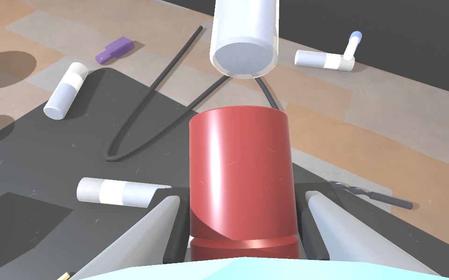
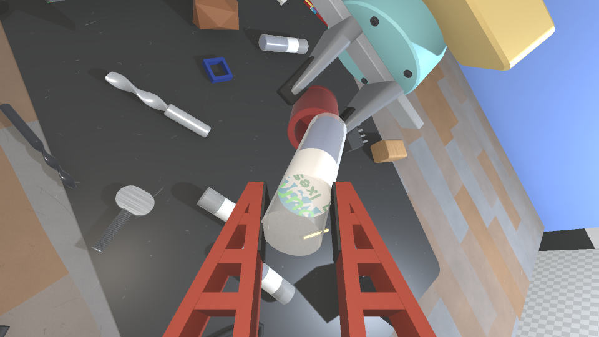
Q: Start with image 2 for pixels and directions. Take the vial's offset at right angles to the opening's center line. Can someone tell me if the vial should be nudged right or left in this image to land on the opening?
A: It should be nudged left.
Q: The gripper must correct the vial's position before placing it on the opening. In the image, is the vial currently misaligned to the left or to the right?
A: To the right
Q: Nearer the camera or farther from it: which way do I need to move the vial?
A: Farther from it.
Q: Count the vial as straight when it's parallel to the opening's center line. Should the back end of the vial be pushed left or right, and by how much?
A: Right, 10°
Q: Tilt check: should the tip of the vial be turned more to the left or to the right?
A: left
